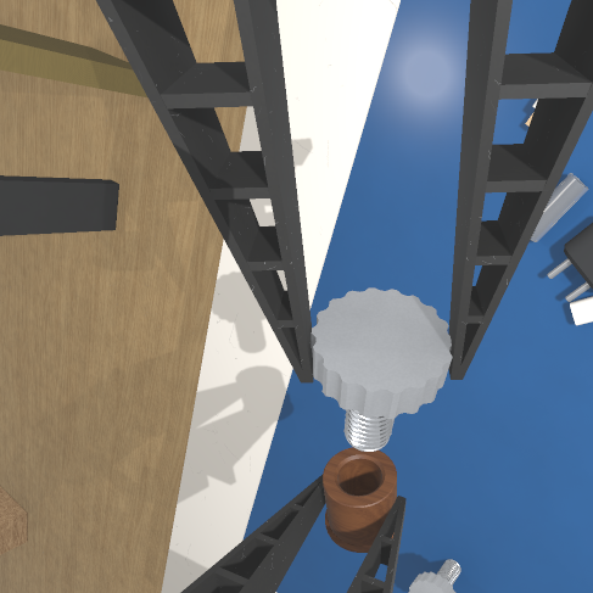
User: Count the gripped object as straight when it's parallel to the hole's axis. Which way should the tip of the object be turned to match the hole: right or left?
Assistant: Right
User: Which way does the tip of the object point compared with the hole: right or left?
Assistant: Left
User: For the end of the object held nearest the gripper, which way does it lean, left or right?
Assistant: right
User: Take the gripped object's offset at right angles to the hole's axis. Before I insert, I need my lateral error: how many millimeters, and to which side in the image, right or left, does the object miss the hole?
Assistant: 3.7 mm, right
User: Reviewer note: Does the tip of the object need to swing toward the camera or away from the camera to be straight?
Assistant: The tip needs to swing 9.0° toward the camera.
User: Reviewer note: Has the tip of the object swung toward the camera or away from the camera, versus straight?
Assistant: The tip has swung 9.0° away from the camera.
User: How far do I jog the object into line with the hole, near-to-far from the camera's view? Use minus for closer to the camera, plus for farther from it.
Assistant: +4.4 mm
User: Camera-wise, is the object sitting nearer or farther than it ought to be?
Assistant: nearer
